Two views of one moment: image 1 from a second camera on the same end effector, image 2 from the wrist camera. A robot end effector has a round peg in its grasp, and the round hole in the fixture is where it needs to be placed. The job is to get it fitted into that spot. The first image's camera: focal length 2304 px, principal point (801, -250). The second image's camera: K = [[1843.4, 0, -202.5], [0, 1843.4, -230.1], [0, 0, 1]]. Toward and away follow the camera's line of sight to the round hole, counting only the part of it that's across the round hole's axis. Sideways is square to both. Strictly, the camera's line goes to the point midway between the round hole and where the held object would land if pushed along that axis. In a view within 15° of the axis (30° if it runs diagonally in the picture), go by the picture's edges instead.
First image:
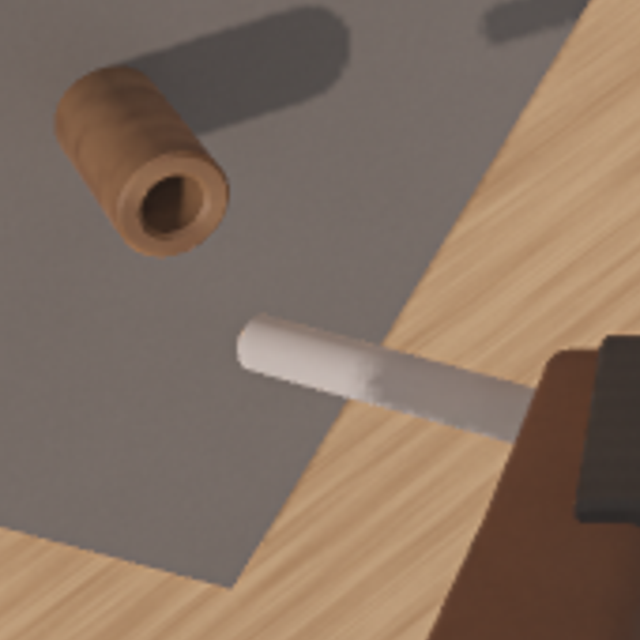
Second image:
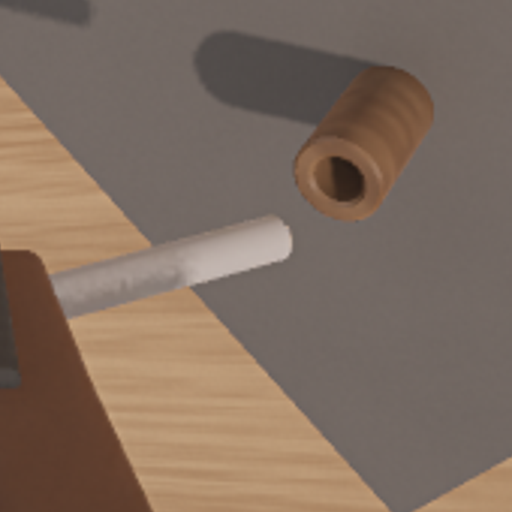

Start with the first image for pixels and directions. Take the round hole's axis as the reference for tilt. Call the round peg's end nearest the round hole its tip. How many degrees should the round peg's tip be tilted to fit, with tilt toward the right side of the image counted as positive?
30°
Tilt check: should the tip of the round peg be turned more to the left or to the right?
right
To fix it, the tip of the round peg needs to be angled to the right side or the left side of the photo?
It needs to be angled to the right side.
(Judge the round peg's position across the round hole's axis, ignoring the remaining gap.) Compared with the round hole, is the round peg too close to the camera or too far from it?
Too far
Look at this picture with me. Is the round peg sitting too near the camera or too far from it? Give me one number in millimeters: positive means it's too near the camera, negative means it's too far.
-2.8 mm
